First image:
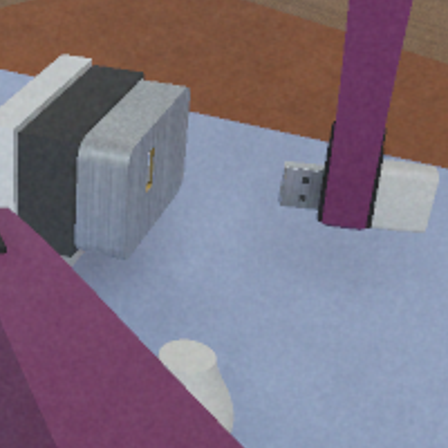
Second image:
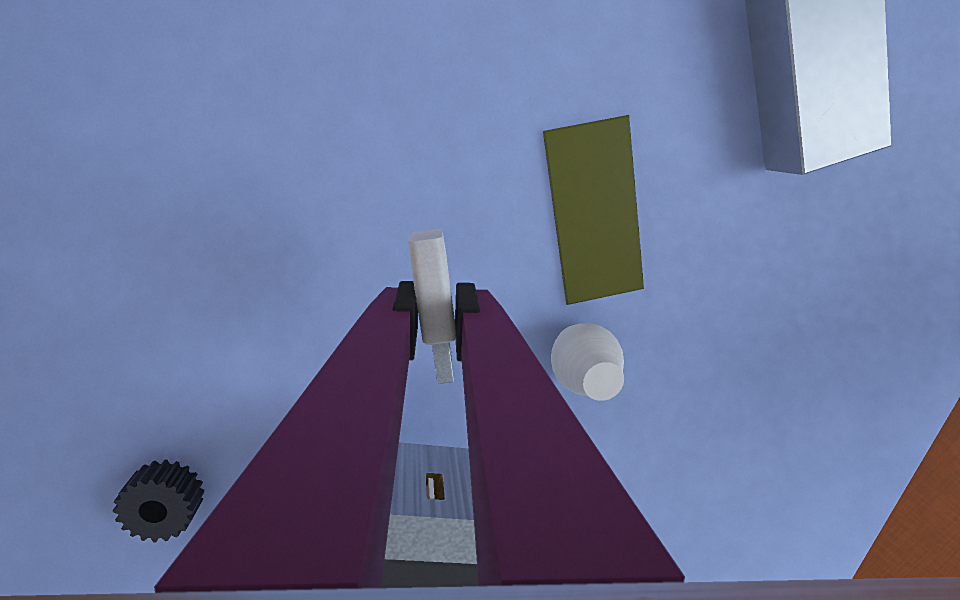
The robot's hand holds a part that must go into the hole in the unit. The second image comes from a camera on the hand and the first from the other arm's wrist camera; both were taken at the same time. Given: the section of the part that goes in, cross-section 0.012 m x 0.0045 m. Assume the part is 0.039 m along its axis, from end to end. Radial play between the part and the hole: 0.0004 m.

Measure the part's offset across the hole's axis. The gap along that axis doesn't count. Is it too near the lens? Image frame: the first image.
No
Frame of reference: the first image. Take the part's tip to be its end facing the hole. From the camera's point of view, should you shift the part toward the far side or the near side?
The near side
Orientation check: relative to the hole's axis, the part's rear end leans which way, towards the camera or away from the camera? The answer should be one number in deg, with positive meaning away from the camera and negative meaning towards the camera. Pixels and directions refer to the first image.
+16
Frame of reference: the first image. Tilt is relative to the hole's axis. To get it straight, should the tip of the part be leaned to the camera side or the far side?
Lean it 16° to the far side.
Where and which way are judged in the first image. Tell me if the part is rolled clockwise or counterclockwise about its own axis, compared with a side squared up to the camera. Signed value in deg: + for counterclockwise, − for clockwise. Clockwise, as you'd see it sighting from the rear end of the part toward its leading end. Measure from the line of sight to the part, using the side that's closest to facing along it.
+24
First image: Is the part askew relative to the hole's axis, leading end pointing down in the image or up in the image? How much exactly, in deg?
4 degrees down
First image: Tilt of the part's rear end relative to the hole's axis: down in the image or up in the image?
Up
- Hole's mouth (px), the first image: (150, 169)
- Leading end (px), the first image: (282, 183)
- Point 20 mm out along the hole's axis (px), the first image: (218, 182)
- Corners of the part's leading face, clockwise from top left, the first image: (285, 160), (286, 166), (278, 206), (277, 199)
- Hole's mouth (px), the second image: (434, 485)
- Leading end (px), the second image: (445, 374)
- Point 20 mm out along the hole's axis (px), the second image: (445, 426)
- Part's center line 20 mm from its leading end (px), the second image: (435, 304)
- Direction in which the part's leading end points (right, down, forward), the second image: [0.11, 0.96, 0.26]
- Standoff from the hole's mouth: 37 mm
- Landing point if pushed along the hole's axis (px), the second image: (425, 489)
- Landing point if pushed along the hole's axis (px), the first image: (153, 159)
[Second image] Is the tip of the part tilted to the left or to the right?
The tip is tilted to the right.
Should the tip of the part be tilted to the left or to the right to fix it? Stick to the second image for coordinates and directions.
The tip should be tilted to the left.
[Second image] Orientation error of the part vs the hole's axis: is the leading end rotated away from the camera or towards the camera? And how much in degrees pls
1 degree towards
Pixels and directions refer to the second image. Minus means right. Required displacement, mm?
-3 mm
